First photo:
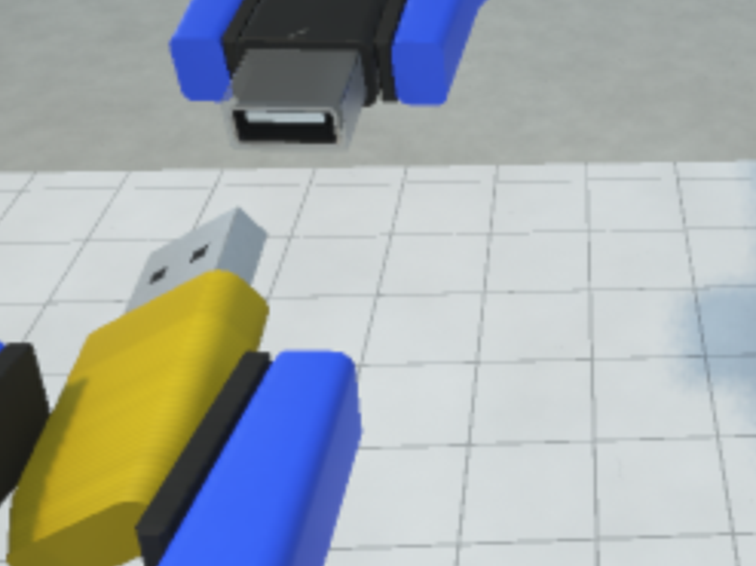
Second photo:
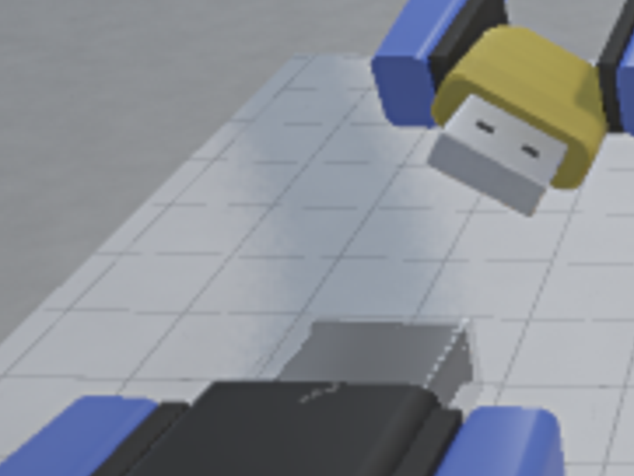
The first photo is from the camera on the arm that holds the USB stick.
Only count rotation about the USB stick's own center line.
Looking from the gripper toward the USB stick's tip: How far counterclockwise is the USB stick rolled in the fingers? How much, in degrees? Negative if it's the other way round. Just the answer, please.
30.8
